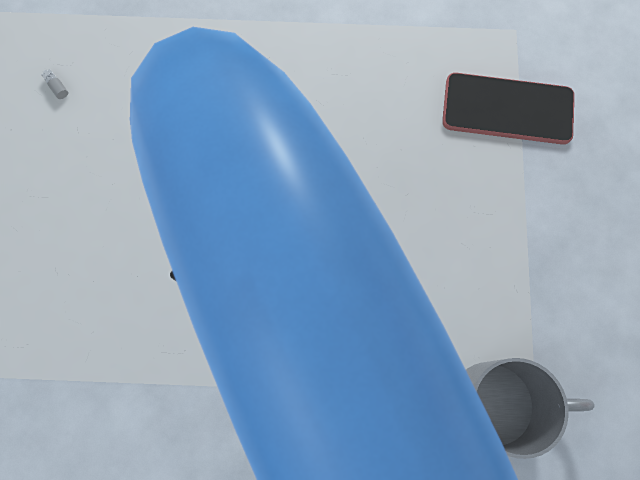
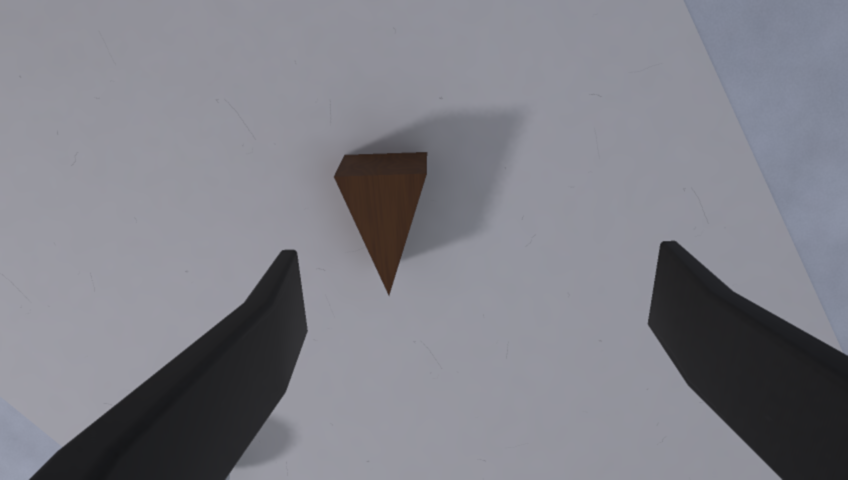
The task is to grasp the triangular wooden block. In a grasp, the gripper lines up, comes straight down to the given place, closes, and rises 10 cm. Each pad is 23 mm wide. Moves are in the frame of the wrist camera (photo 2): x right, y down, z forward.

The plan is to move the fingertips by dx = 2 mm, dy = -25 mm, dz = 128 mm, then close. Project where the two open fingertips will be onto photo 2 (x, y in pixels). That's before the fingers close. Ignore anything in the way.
[365, 213] and [545, 209]

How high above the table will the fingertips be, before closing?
20 mm

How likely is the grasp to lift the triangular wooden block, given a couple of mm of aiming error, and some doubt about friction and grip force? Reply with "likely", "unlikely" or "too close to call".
unlikely

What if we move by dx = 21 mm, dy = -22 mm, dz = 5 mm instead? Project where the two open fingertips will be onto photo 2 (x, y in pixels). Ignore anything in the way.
[389, 204] and [729, 195]

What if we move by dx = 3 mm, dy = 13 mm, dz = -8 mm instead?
[310, 353] and [683, 345]
